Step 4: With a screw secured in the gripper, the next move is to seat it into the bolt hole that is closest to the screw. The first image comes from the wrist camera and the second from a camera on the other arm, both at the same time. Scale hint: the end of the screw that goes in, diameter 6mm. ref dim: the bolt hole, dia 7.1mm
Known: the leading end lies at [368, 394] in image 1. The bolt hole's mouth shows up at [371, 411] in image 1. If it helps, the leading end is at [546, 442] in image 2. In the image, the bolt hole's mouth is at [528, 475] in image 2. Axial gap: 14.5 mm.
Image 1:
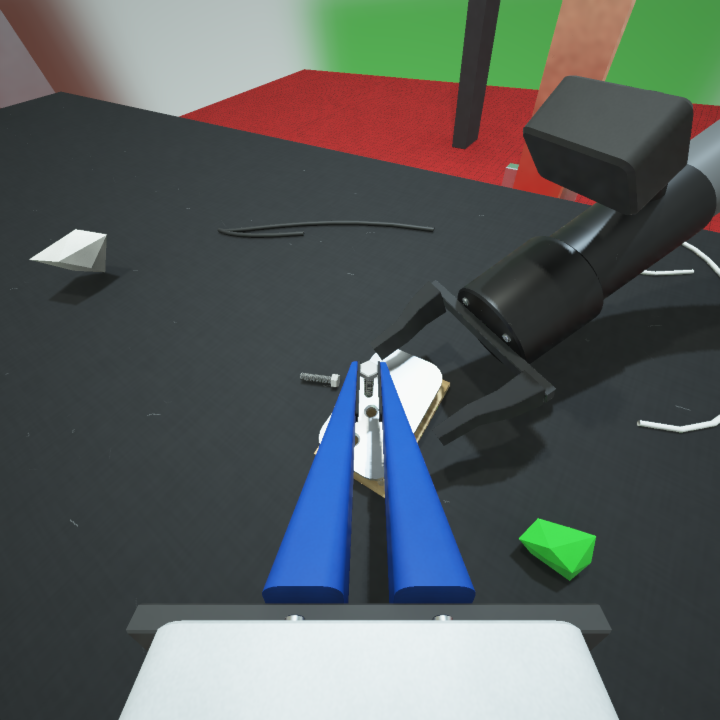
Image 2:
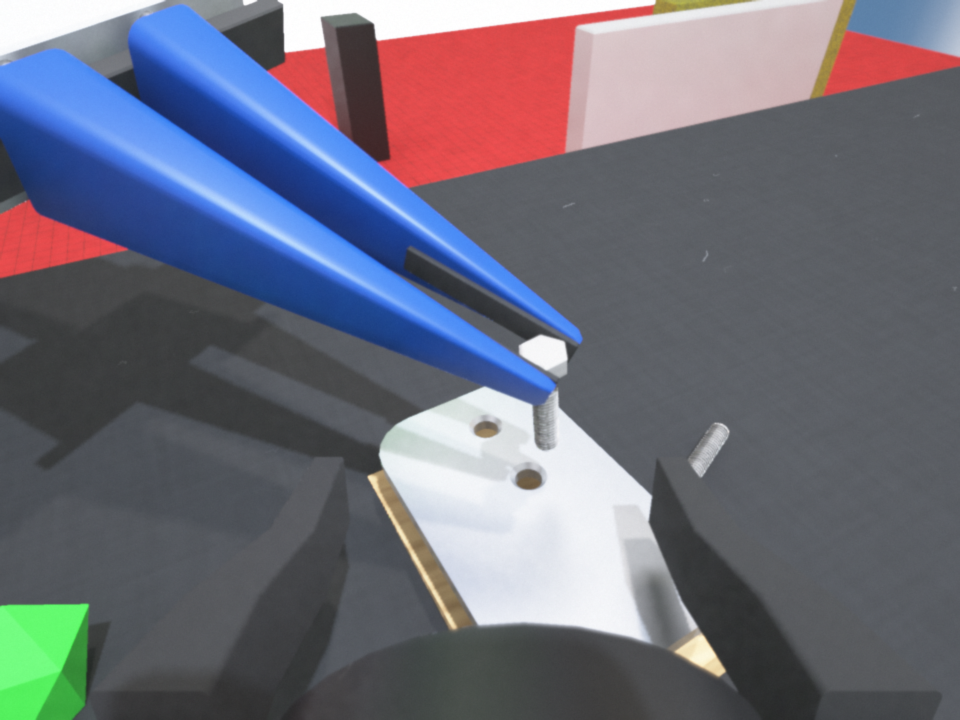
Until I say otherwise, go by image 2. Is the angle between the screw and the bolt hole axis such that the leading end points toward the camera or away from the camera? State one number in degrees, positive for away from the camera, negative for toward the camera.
+6

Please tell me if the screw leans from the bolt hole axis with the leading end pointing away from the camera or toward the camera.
away

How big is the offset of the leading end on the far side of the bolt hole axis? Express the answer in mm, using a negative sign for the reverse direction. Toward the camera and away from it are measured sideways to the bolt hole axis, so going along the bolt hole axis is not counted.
-2.1

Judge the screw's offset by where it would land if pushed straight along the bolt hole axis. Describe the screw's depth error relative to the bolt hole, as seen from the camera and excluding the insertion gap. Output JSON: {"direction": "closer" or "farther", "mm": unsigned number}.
{"direction": "closer", "mm": 2.1}

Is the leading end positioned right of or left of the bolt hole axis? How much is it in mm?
right, 4.4 mm

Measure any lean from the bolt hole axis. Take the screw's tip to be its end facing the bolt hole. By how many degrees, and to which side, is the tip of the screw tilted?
3° to the right

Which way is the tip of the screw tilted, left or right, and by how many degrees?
Right, 3 degrees
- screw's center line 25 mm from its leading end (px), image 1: [368, 372]
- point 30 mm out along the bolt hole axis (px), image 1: [365, 388]
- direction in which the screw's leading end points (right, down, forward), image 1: [0.00, 0.56, 0.83]
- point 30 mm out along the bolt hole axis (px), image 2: [528, 386]
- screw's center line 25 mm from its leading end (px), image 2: [543, 367]
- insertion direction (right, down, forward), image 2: [0.05, 0.79, 0.60]
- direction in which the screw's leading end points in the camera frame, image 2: [0.11, 0.73, 0.68]
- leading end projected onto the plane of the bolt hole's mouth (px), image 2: [545, 482]
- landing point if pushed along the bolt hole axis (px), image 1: [371, 404]
